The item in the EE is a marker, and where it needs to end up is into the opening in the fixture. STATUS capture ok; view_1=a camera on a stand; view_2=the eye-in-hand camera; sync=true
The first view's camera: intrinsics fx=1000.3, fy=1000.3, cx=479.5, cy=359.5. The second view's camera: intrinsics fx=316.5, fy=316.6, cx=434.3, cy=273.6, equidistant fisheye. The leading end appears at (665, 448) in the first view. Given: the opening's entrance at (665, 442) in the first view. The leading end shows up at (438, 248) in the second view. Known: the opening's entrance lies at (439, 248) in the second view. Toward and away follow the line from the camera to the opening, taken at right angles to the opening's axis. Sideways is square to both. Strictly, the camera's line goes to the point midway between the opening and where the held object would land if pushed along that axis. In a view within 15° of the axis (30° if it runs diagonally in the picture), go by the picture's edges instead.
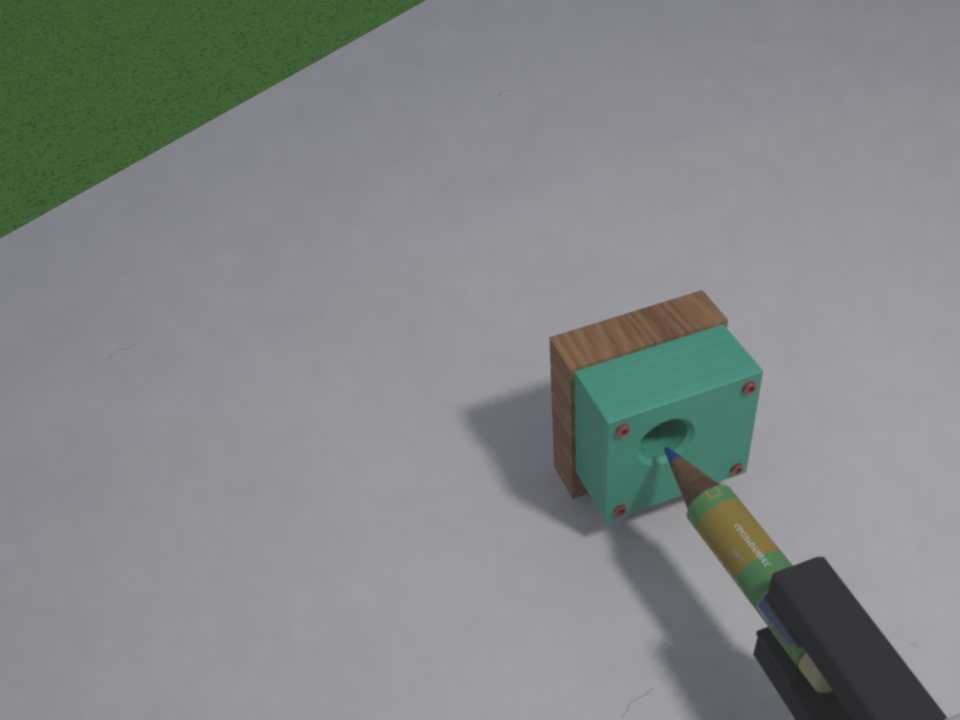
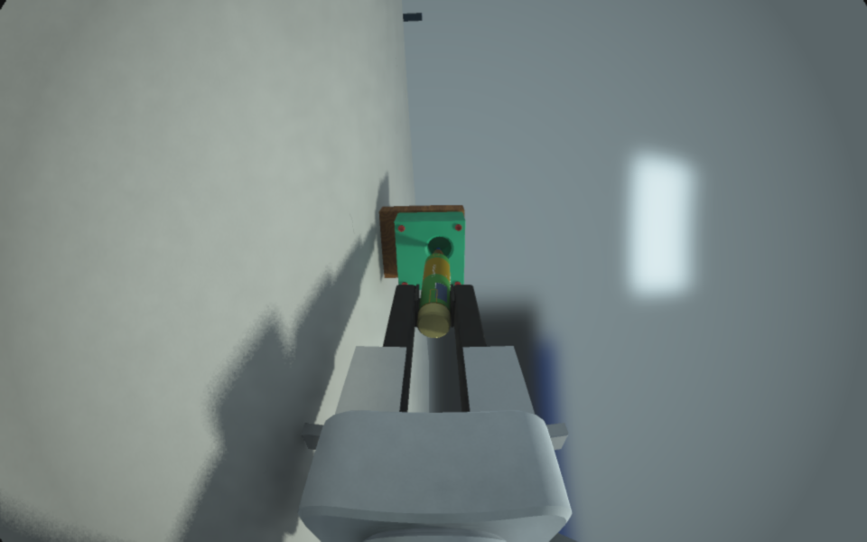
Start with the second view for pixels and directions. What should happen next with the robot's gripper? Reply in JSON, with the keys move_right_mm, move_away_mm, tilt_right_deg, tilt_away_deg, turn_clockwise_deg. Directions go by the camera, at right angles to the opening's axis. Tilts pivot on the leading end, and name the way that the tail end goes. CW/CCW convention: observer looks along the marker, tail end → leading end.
{"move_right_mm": 0.9, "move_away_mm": 0.9, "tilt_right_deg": 2, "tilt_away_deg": -4, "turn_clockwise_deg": 0}
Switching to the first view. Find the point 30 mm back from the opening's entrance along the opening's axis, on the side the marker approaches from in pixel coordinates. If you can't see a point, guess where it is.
(707, 502)
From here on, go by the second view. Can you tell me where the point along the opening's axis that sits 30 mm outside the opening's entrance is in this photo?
(439, 263)
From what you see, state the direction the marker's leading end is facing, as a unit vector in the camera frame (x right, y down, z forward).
[0.04, -0.49, 0.87]
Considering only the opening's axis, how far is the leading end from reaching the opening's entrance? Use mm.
2 mm
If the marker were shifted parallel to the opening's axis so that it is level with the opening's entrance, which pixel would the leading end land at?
(438, 247)
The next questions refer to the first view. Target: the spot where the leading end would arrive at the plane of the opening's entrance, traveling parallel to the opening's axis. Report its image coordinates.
(663, 444)
